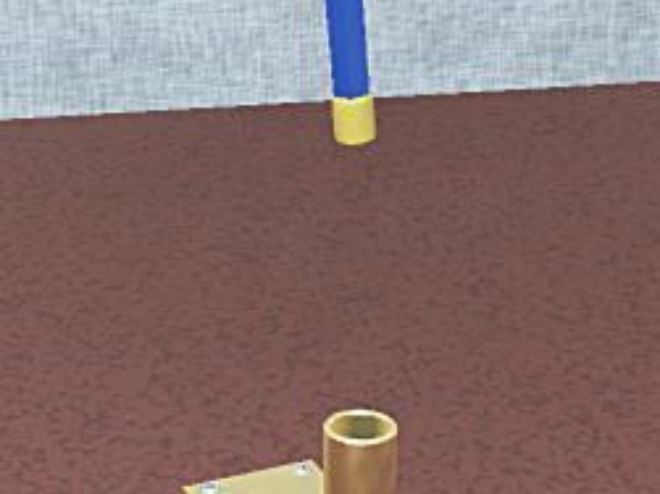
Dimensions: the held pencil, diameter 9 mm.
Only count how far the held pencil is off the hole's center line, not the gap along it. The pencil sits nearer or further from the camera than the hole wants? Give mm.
Nearer, 5 mm.
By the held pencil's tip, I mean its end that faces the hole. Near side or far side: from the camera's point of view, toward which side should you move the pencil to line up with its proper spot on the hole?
Far side
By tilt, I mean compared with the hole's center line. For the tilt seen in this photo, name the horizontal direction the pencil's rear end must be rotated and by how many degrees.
Right, 5°
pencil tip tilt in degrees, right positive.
5
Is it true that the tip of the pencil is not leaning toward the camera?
Yes
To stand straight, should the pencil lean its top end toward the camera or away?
away
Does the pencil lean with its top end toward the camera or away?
toward
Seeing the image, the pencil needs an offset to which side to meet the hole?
The right
